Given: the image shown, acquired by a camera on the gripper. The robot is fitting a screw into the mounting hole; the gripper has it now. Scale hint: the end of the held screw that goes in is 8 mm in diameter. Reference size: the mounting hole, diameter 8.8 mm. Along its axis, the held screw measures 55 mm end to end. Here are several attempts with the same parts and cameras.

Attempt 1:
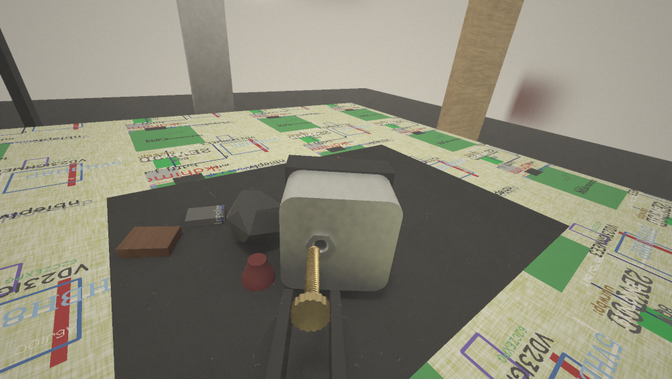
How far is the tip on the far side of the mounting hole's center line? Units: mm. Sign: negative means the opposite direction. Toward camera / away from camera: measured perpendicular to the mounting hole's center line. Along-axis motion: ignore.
-1.5

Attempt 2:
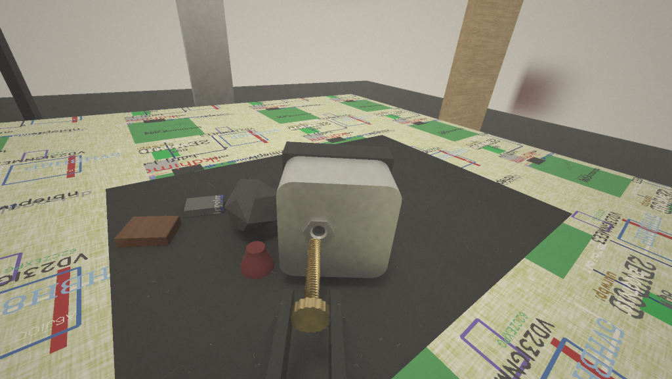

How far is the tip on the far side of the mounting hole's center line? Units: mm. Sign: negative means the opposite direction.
0.7

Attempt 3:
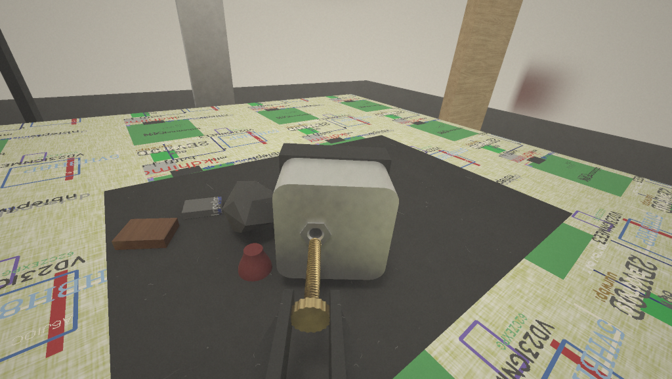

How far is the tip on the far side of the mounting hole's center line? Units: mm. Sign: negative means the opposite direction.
0.0

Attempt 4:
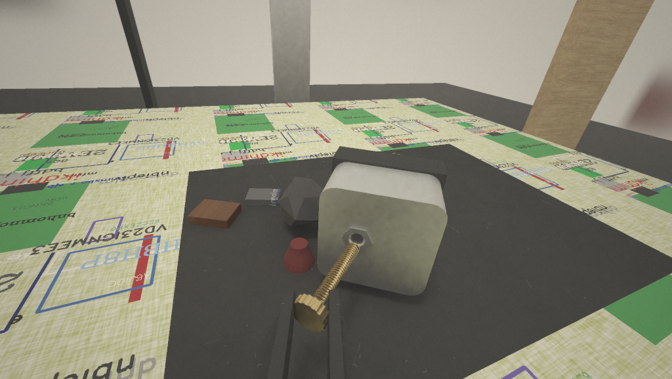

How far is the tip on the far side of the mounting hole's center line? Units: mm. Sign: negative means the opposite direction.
-4.4

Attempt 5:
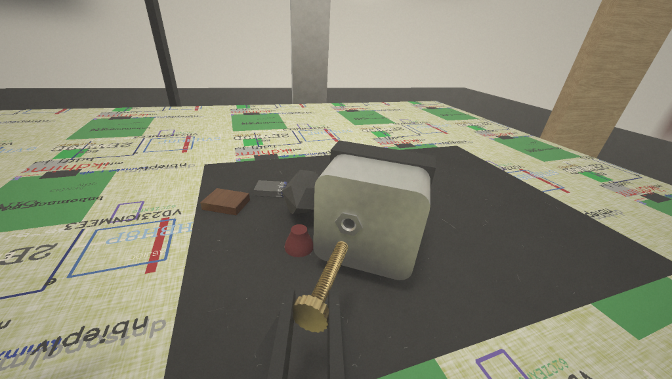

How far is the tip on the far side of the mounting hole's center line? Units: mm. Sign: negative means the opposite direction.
-4.6
